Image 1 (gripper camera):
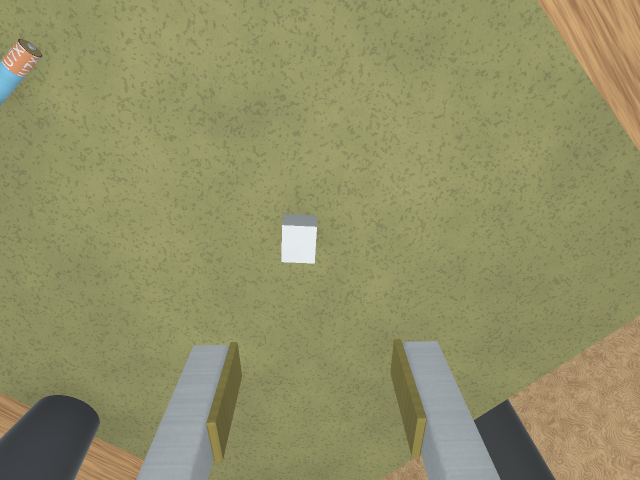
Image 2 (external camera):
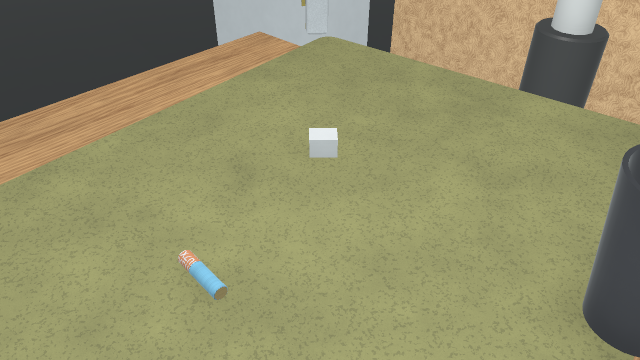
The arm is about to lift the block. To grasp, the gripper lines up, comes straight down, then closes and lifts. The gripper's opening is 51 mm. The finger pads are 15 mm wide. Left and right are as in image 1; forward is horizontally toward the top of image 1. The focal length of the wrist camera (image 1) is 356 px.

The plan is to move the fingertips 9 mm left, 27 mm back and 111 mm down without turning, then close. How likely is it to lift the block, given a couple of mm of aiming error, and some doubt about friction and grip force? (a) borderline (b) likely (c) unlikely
a

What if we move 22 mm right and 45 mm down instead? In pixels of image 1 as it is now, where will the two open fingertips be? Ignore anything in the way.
(307, 284) and (420, 282)

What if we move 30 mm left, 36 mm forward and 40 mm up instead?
(22, 374) and (292, 369)
